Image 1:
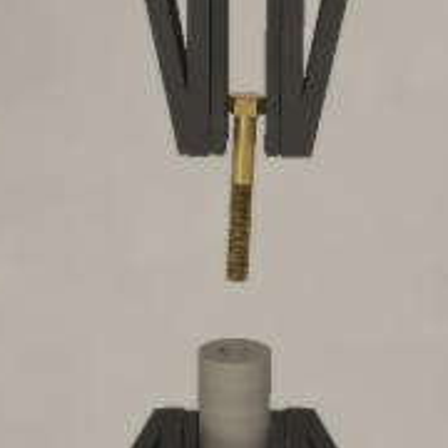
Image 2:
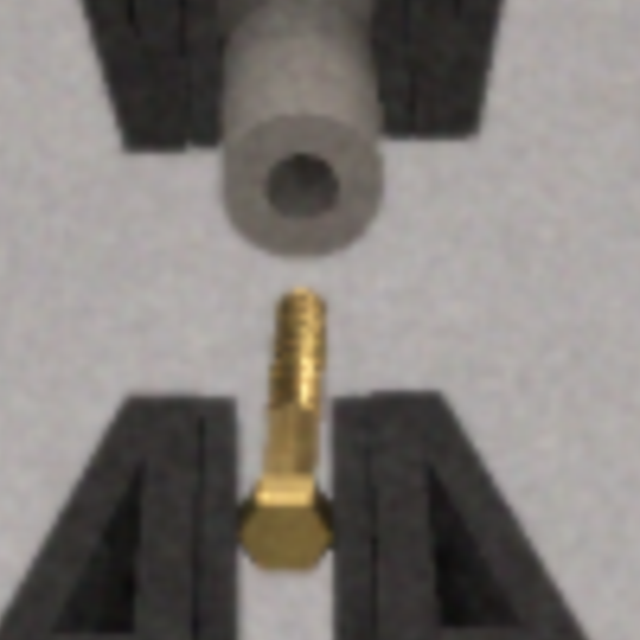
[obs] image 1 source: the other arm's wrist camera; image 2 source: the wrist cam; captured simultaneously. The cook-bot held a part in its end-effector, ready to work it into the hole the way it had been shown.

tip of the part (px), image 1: [236, 279]
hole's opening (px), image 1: [234, 350]
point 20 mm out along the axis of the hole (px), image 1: [235, 199]
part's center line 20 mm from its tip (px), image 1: [245, 125]
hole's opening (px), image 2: [301, 187]
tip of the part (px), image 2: [301, 310]
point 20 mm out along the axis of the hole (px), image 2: [305, 358]
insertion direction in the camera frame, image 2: [-0.03, -0.50, 0.86]
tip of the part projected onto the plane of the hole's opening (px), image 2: [300, 239]
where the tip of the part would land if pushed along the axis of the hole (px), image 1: [236, 341]

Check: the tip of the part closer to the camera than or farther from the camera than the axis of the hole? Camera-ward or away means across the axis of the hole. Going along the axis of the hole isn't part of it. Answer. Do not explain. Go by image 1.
farther

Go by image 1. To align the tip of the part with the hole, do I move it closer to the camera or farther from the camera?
closer

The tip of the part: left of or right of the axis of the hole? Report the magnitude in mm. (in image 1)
0 mm

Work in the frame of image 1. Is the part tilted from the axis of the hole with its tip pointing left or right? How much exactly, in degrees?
left, 2.6°

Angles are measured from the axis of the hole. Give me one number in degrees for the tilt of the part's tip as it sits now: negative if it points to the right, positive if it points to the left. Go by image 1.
+2.6°
